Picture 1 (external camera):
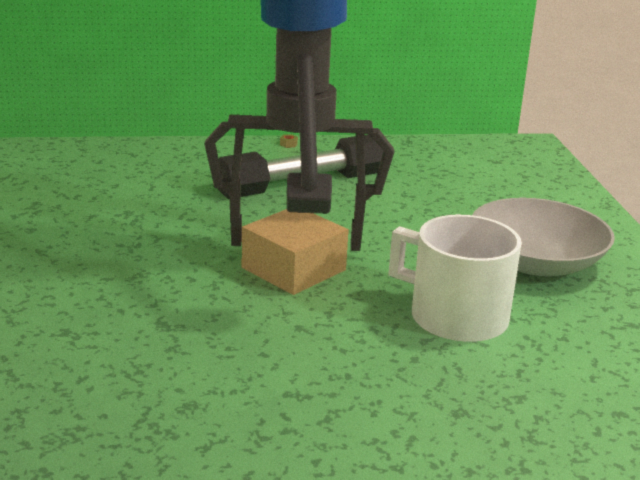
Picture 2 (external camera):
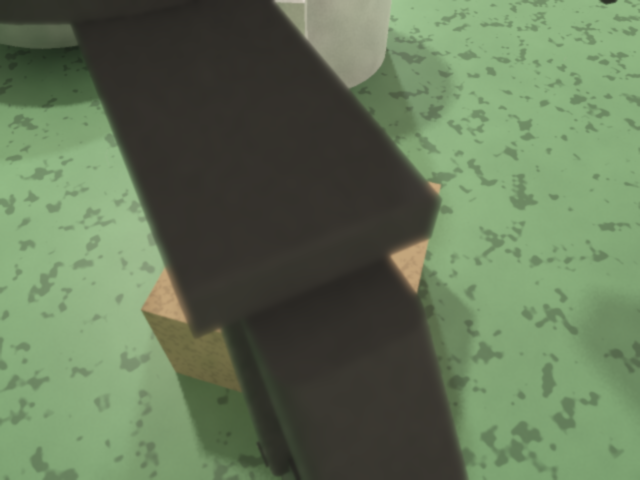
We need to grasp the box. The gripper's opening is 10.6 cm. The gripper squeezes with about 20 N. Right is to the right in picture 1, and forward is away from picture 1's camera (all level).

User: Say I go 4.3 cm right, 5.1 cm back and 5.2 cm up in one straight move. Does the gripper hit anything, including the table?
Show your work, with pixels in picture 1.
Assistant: Path of the gripper's tip: (295, 246) to (344, 223)
Height above the table: 1.0 cm to 6.1 cm
After 2.5 cm, a finger hits the box at (253, 222).
Answer: Yes
